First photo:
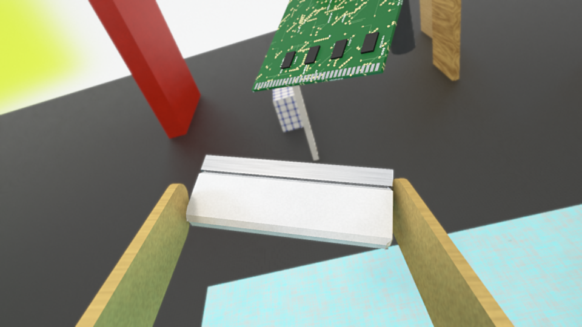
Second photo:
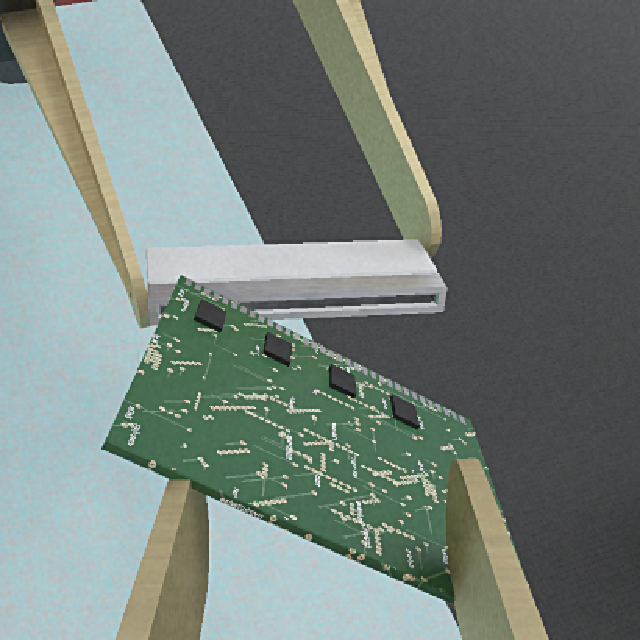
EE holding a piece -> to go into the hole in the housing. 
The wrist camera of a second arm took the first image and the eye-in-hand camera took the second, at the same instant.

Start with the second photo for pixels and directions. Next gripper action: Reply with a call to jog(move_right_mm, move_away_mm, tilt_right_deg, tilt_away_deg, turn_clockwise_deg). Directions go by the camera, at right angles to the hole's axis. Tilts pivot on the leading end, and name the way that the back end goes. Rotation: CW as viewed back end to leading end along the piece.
jog(-2.8, 9.5, 6, 13, -27)
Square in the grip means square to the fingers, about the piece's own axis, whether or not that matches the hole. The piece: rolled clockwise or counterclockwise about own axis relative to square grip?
clockwise
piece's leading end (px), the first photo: [307, 83]
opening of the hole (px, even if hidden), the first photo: [295, 167]
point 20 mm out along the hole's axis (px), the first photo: [303, 127]
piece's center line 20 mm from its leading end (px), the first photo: [320, 46]
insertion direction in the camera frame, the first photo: [-0.17, 0.84, -0.52]
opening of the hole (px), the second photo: [301, 305]
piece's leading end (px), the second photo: [330, 353]
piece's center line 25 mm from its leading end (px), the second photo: [332, 406]
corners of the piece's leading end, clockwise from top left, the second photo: [187, 277], [465, 417], [461, 423], [183, 284]
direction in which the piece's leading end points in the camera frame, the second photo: [-0.01, -0.45, 0.89]
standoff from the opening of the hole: 36.6 mm
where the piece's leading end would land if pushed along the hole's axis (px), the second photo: [302, 269]
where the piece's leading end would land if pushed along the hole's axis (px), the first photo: [293, 152]
